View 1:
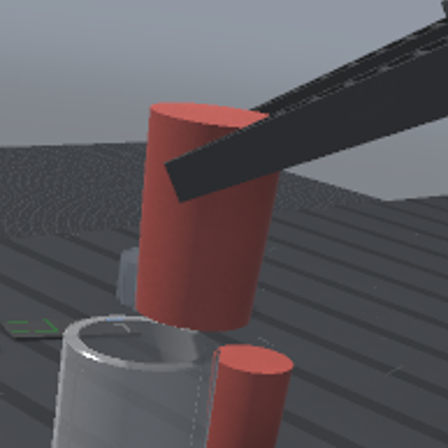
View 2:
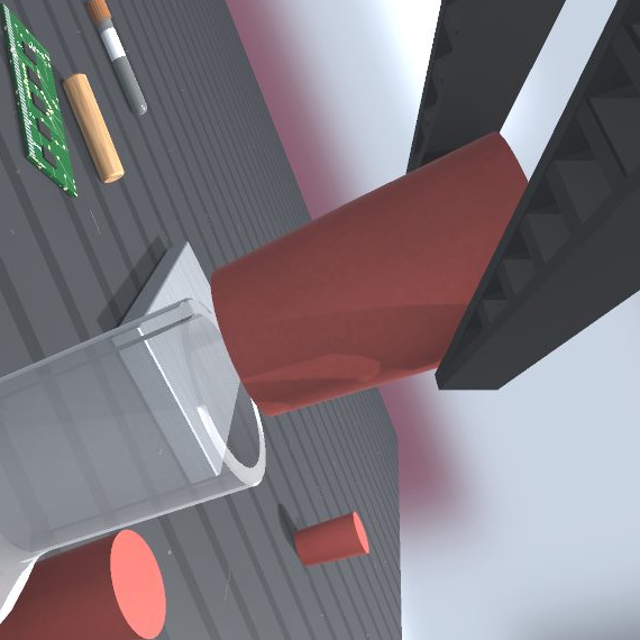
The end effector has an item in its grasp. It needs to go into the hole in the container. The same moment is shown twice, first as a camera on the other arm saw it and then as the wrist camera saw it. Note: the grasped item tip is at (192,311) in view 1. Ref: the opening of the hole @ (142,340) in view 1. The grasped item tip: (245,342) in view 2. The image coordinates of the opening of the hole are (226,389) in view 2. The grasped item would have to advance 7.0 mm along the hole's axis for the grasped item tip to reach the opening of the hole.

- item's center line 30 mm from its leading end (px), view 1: (214,156)
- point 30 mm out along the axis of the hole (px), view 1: (161,188)
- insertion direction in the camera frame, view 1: [-0.12, 0.94, 0.31]
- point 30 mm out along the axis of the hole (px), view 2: (424,315)
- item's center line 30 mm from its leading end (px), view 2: (465,256)
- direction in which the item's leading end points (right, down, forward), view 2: [-0.87, 0.33, 0.36]
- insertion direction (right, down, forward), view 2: [-0.87, 0.33, 0.36]
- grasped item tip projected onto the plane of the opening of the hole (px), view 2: (200,360)
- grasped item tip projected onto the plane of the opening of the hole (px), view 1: (187,346)
